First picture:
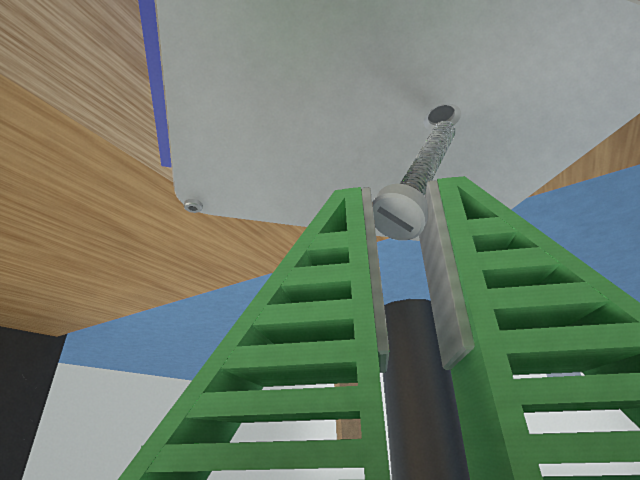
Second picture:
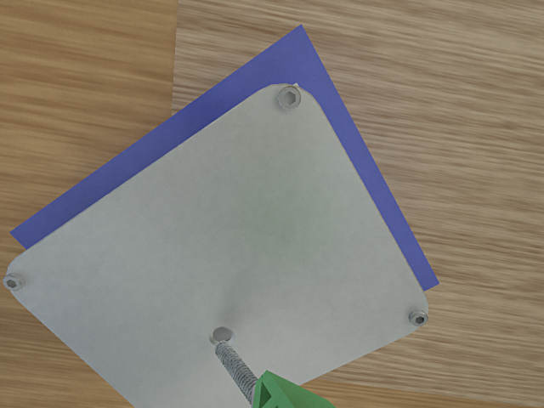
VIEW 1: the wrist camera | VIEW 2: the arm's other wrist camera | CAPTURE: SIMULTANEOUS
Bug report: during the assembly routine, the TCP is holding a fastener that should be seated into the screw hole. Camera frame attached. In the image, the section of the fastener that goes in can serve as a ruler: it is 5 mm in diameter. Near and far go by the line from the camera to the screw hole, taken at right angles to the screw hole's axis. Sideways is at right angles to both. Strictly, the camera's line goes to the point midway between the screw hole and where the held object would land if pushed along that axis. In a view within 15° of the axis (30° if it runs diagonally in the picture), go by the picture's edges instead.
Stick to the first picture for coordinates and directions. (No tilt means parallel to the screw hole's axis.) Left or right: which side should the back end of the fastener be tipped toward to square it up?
Right
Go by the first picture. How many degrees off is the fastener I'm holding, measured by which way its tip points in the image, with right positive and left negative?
17.4°
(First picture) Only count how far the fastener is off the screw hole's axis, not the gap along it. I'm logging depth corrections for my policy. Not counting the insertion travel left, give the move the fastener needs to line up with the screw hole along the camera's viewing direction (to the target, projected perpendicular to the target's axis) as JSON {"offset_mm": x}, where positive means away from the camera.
{"offset_mm": 0.6}
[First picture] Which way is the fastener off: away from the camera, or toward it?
toward
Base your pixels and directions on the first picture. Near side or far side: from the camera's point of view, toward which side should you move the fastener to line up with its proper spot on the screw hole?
Far side
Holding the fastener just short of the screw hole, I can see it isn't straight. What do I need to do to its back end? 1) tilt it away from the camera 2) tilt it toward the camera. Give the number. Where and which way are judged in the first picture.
1
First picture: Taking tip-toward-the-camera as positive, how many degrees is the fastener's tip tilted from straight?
-29.1 degrees
